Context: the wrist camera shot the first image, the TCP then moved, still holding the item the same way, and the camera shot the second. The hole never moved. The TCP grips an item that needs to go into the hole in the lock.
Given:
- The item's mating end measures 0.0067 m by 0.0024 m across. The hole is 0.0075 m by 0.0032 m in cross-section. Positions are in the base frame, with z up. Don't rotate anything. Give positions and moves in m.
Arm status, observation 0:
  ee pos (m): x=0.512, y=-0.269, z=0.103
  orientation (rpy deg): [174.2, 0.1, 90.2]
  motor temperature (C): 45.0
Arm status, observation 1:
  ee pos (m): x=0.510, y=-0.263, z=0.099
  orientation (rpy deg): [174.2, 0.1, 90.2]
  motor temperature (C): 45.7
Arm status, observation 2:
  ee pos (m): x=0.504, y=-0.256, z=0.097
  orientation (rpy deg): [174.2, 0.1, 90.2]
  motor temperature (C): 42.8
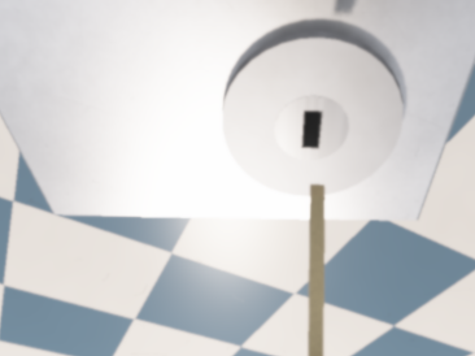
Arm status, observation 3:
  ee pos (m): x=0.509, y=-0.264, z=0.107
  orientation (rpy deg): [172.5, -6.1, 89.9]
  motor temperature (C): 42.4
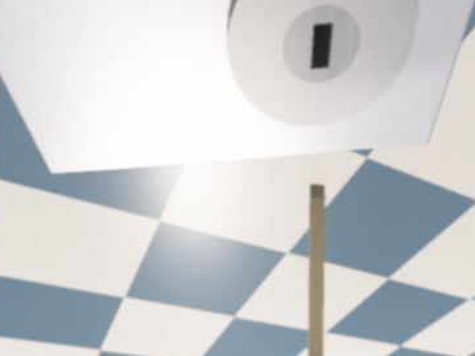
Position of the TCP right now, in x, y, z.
x=0.509, y=-0.264, z=0.107

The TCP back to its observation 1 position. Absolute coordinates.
x=0.510, y=-0.263, z=0.099
